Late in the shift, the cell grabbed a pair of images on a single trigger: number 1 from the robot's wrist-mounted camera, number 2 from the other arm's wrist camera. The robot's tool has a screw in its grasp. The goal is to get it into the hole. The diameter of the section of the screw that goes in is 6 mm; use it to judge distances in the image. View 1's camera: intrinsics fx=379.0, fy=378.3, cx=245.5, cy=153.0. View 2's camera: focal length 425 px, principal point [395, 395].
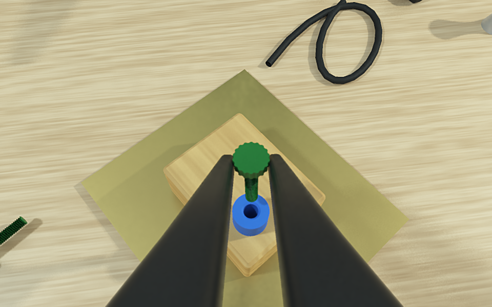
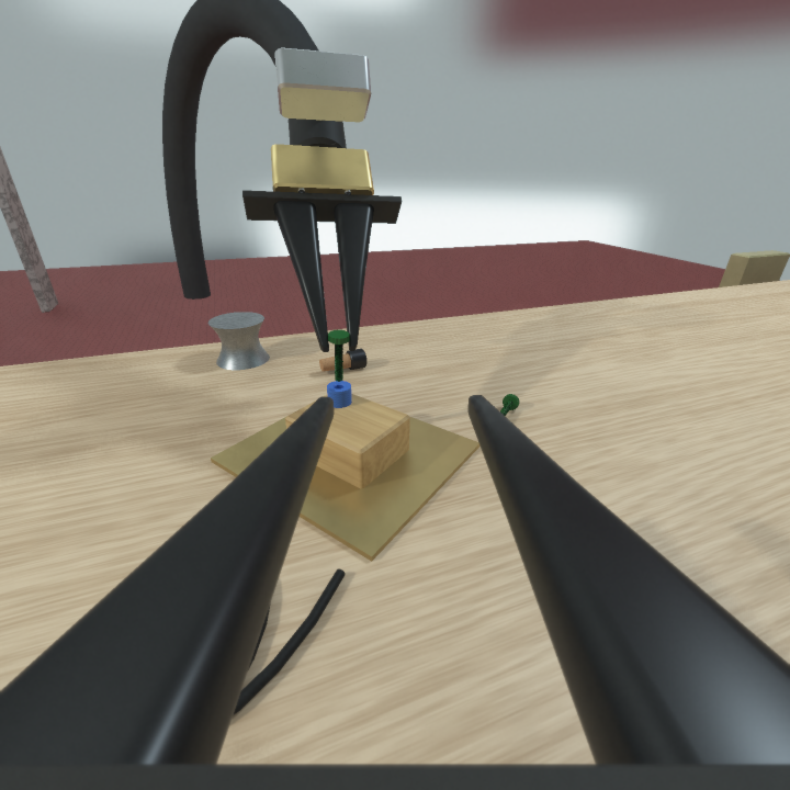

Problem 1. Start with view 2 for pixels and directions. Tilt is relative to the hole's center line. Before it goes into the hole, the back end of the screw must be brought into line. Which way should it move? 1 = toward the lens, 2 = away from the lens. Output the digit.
2
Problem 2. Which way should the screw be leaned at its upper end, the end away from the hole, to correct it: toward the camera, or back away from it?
Back away from it
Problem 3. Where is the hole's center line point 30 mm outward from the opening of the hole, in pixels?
[336, 347]
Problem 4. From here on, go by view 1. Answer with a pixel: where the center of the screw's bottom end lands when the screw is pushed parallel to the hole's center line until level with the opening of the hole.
[251, 201]
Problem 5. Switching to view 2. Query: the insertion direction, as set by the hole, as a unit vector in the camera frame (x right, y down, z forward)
[-0.01, 0.88, 0.48]
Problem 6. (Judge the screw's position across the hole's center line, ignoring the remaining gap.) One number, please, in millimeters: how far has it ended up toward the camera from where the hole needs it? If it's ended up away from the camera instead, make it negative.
+4 mm
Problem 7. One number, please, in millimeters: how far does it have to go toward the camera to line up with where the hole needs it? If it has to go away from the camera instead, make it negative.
-4 mm
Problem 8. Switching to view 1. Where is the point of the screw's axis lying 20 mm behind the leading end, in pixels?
[251, 176]
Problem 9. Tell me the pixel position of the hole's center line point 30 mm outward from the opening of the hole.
[253, 187]
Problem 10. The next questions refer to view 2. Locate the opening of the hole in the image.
[339, 386]
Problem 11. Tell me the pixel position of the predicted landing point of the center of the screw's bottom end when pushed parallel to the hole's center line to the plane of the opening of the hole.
[339, 388]
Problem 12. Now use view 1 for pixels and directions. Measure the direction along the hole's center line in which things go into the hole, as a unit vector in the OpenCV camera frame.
[-0.02, 0.44, 0.90]
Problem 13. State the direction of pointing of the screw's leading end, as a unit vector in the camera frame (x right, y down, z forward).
[0.02, 0.52, 0.85]
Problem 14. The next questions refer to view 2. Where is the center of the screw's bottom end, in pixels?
[339, 379]
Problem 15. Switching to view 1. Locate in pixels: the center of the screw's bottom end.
[251, 196]
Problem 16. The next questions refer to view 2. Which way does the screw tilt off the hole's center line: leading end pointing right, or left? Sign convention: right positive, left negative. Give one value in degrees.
-2
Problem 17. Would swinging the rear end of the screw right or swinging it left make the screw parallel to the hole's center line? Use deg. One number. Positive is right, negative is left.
-2
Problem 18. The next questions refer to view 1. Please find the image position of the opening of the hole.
[250, 210]
